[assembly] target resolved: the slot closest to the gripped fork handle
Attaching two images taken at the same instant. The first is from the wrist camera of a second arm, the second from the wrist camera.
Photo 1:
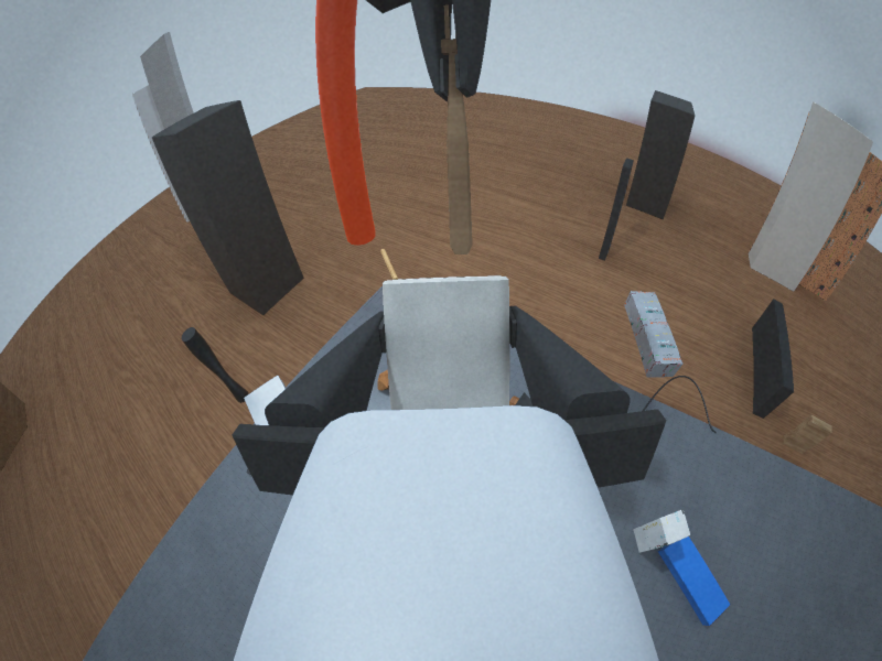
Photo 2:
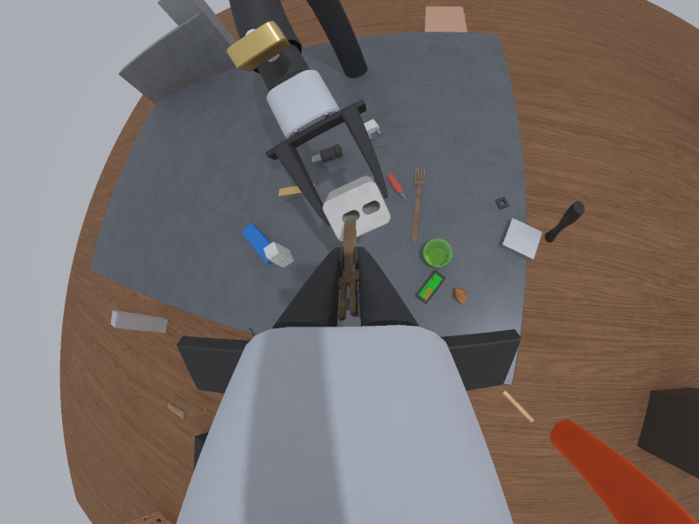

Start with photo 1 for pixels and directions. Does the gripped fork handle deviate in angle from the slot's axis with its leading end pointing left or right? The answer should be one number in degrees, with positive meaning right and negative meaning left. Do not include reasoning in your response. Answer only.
0
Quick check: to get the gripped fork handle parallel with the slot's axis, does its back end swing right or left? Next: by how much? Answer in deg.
0°
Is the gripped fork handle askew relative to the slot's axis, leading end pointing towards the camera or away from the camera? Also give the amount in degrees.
0°
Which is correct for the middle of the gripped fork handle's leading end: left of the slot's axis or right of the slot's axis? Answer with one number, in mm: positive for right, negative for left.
+1
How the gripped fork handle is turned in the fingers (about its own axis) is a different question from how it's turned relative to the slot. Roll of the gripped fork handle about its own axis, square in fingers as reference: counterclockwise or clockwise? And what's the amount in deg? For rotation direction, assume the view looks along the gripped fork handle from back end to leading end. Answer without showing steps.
Counterclockwise, 24°
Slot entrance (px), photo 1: [461, 277]
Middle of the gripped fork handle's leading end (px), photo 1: [461, 254]
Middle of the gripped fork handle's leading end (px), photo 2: [350, 220]
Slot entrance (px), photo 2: [350, 216]
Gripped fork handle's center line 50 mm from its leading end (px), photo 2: [349, 238]
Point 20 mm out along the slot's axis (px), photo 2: [350, 222]
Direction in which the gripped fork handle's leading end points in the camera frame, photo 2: [-0.02, -0.41, 0.91]
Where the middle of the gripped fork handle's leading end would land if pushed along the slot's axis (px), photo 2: [350, 217]
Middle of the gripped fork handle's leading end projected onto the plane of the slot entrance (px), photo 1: [462, 277]
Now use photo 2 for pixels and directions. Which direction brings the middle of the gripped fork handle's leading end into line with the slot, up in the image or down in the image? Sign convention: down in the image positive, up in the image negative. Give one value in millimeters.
0
